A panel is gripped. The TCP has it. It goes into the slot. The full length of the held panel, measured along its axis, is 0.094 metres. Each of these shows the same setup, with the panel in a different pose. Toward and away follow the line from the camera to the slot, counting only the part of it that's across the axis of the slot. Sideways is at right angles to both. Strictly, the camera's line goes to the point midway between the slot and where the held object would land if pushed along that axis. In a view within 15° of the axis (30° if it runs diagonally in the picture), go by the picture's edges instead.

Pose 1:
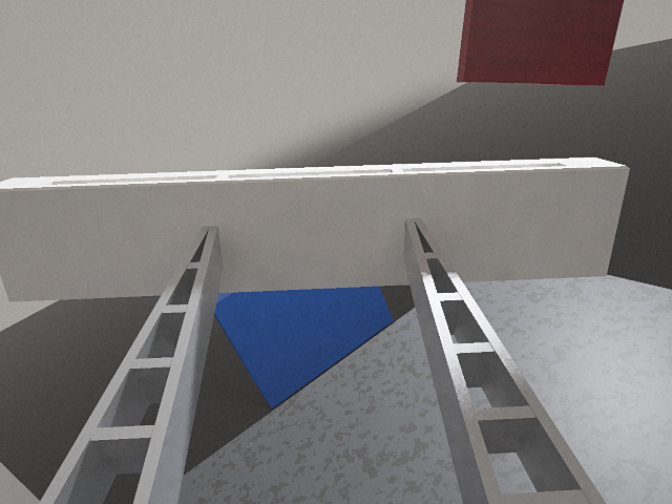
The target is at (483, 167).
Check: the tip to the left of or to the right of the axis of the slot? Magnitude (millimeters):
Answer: 12.6 mm right

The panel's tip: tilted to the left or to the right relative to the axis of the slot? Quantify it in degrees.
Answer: 3° left

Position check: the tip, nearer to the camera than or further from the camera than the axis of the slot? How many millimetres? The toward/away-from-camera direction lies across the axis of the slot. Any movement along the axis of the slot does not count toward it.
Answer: 16.5 mm further

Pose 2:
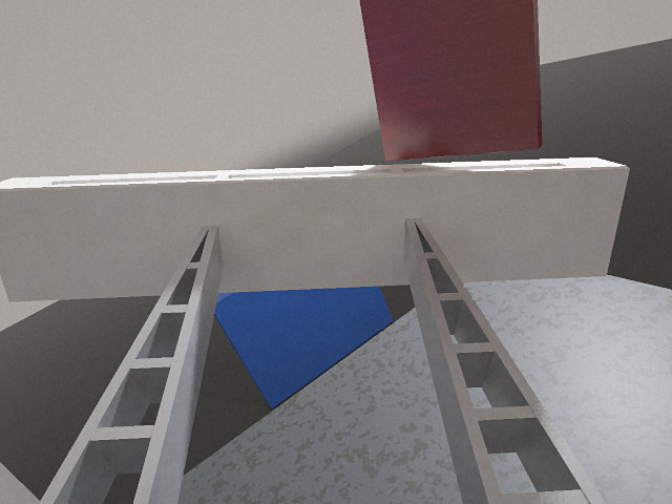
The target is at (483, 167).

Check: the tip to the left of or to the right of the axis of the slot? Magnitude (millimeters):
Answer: 9.5 mm left

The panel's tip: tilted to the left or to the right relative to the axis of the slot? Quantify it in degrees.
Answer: 10° right

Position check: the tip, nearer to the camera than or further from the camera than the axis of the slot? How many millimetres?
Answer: 0.4 mm further

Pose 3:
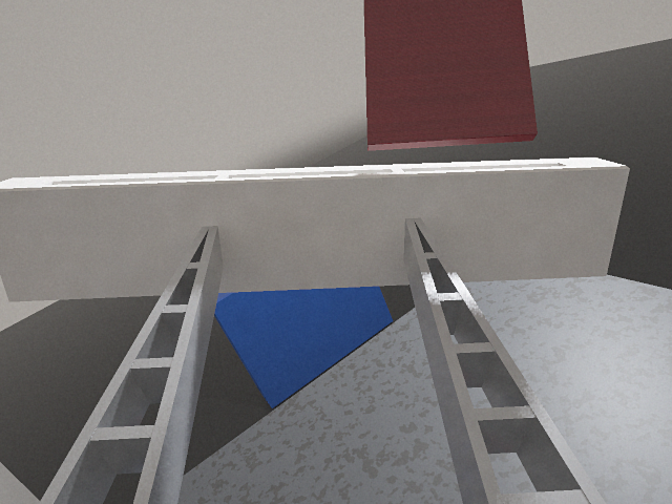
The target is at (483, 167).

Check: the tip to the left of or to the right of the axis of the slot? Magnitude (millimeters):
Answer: 11.8 mm left

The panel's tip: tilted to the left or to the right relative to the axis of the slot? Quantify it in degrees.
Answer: 8° right

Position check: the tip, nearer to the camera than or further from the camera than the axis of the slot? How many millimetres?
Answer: 5.1 mm nearer

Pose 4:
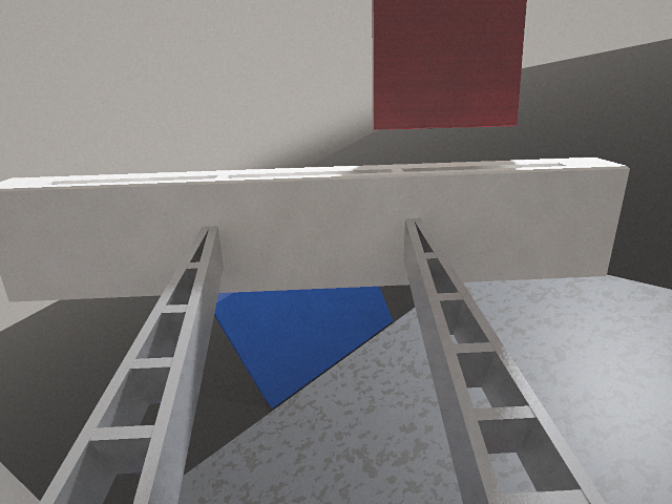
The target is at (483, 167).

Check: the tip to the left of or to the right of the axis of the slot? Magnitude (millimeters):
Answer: 15.0 mm left

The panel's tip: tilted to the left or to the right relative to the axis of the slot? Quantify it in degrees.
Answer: 2° right

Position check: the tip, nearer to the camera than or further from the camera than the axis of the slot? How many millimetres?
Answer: 19.8 mm further

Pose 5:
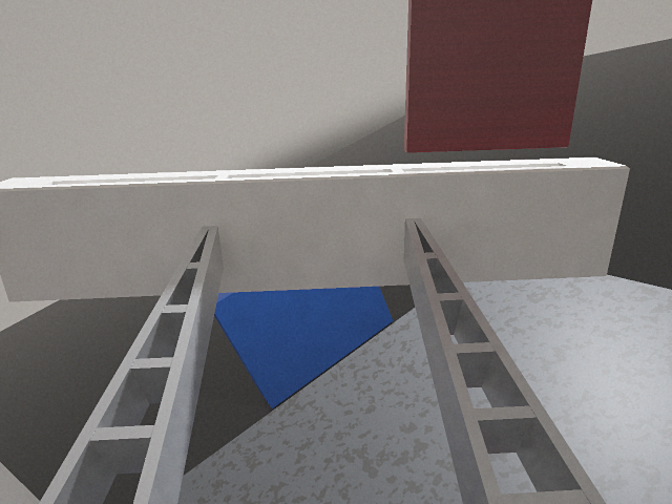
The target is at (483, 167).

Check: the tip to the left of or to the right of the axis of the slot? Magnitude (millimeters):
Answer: 0.0 mm

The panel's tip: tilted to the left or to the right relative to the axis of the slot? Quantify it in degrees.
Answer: 0°

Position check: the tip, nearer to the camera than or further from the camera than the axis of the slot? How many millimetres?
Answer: 0.0 mm

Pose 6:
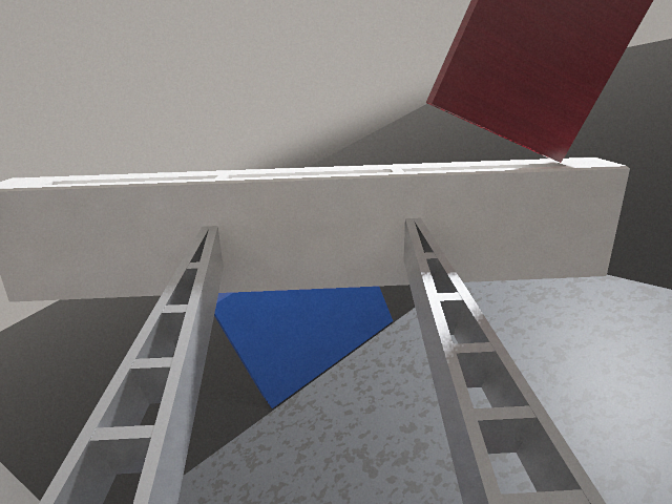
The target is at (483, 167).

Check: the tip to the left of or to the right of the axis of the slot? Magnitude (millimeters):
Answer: 3.1 mm right

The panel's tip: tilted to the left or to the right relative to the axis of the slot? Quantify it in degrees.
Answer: 22° left

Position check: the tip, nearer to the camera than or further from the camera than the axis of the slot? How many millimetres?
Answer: 1.4 mm further

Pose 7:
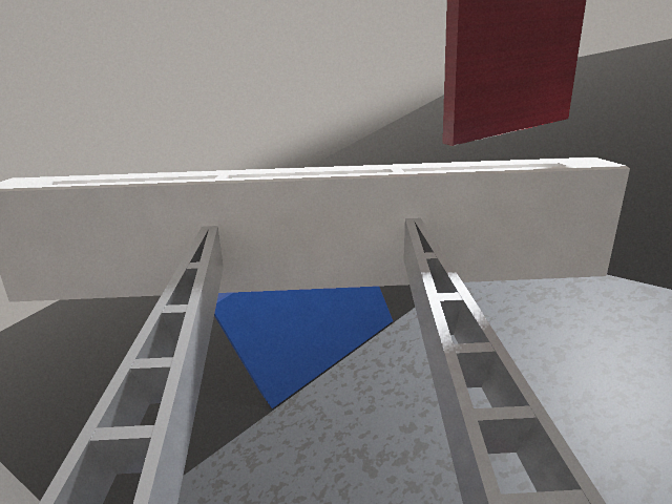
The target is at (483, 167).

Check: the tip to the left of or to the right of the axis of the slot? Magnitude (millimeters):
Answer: 7.0 mm right

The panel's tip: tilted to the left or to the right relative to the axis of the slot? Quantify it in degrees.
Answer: 1° right

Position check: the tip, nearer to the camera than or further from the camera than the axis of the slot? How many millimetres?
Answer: 4.3 mm further

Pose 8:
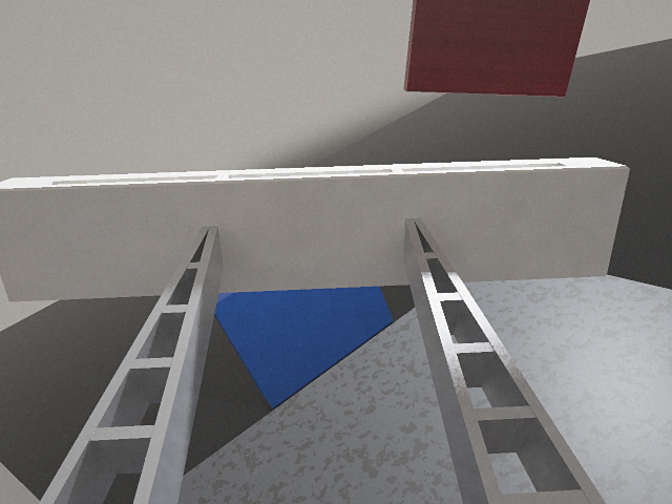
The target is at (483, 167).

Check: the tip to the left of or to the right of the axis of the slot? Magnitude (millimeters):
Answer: 2.0 mm left

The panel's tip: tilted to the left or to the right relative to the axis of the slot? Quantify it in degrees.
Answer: 5° left

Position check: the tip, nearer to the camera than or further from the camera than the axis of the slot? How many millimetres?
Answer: 6.1 mm further
